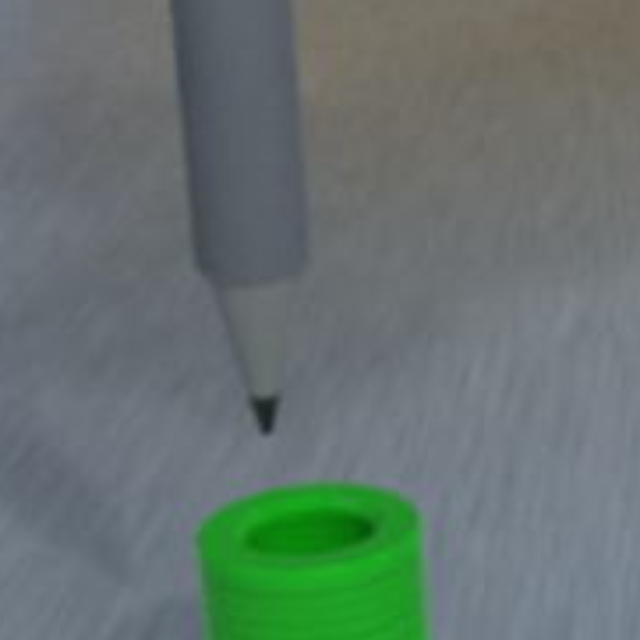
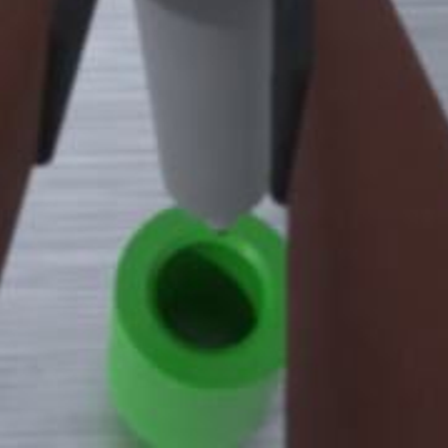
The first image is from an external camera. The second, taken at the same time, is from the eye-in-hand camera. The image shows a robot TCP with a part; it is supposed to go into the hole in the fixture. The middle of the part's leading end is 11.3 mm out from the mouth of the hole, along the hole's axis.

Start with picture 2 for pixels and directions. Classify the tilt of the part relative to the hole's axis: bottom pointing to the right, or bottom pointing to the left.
Right
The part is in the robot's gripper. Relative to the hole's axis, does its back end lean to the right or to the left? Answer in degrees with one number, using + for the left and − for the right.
6.2
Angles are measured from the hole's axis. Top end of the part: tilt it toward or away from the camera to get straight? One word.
away
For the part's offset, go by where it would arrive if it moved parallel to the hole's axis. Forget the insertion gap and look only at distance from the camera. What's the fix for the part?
Move it toward the camera.
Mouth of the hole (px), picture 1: (308, 524)
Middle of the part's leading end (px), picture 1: (267, 433)
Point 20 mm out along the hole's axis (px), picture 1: (294, 364)
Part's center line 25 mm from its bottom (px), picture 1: (251, 237)
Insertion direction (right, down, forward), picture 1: [0.07, 0.97, 0.23]
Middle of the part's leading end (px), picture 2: (221, 231)
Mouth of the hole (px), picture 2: (210, 291)
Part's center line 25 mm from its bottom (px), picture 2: (216, 158)
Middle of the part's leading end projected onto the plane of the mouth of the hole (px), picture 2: (214, 262)
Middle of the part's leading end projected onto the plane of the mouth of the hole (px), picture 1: (275, 522)
